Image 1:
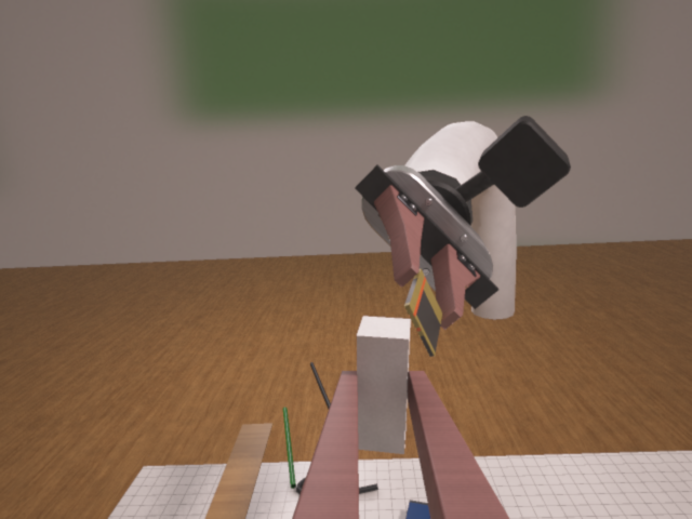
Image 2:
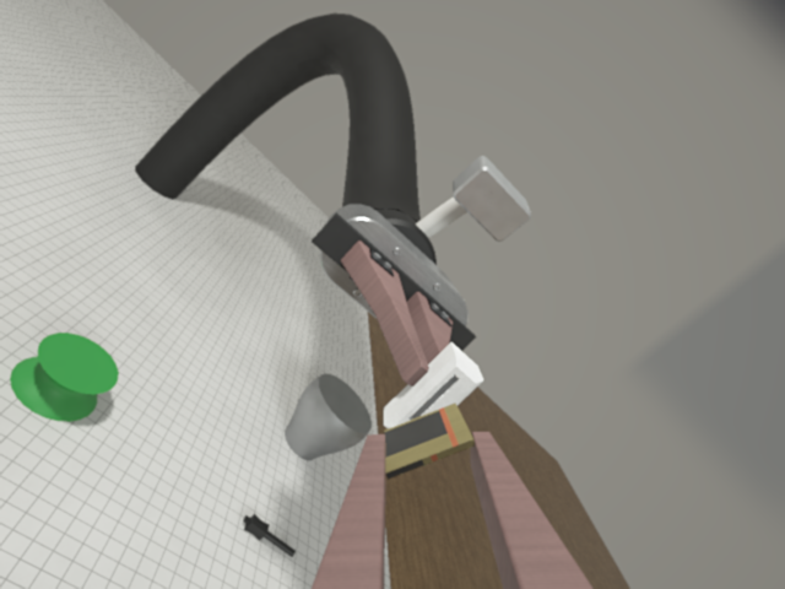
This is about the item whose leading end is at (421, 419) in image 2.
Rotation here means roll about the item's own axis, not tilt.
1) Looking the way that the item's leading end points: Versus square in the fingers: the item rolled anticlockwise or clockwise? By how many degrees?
20 degrees anticlockwise
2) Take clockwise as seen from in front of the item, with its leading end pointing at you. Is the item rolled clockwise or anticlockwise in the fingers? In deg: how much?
20 degrees clockwise
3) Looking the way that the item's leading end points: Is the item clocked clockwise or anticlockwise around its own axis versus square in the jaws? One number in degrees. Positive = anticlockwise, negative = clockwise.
+20
